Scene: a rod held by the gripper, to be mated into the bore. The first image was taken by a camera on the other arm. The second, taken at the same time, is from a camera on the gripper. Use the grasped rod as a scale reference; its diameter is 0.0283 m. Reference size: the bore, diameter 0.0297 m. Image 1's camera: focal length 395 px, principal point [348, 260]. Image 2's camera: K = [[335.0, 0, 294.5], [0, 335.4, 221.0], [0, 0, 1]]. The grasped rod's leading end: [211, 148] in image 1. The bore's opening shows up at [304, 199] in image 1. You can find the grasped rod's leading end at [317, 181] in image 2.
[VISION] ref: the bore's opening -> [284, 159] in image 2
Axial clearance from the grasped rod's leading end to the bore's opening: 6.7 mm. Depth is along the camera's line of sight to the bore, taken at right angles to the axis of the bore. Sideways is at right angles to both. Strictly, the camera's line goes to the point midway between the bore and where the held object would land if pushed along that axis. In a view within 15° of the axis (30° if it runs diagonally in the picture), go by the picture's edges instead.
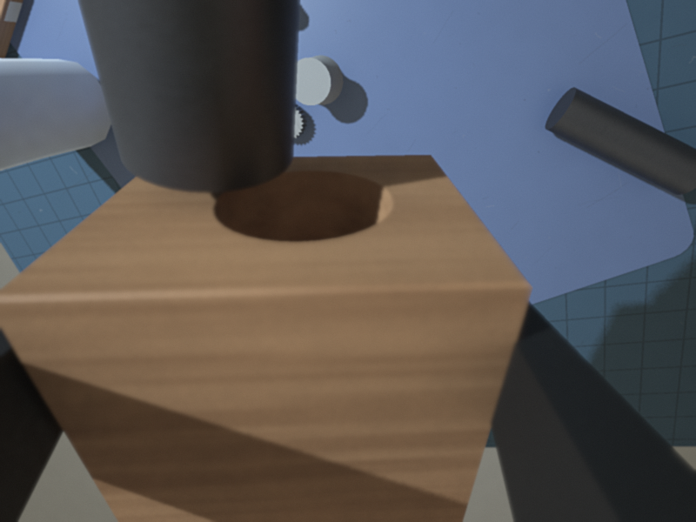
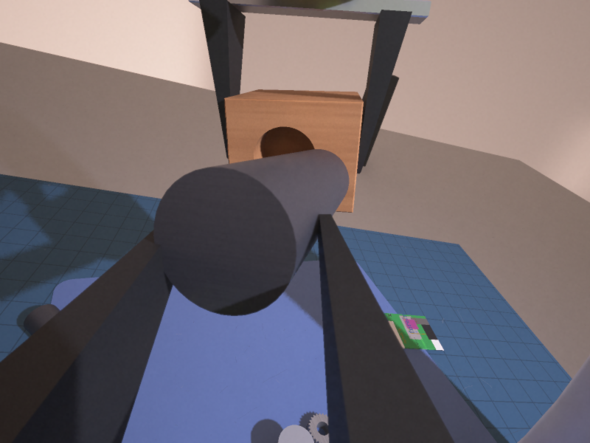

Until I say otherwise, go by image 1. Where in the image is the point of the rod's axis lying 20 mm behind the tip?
[197, 17]

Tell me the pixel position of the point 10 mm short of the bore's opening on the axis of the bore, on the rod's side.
[301, 139]

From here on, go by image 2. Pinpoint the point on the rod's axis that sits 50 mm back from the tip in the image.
[288, 200]

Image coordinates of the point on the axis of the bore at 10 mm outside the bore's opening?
[281, 164]

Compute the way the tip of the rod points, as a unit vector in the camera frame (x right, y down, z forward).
[0.25, -0.24, 0.94]

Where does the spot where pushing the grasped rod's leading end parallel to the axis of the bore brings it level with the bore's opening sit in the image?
[318, 176]

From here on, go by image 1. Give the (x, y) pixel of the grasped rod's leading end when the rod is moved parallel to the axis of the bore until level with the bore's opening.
[218, 185]

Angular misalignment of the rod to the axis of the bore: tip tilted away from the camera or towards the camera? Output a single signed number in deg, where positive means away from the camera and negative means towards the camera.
11

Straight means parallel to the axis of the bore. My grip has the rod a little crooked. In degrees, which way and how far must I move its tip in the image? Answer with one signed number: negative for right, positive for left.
-5°

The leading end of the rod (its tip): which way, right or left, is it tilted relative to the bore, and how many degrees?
Left, 5°

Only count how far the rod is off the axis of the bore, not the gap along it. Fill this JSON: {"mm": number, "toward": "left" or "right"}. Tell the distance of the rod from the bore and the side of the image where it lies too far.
{"mm": 14.5, "toward": "left"}

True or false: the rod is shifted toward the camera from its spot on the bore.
False

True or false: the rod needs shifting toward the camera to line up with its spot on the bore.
True

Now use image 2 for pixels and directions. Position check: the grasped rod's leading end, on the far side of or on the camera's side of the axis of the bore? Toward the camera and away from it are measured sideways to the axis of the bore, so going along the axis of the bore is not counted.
far side
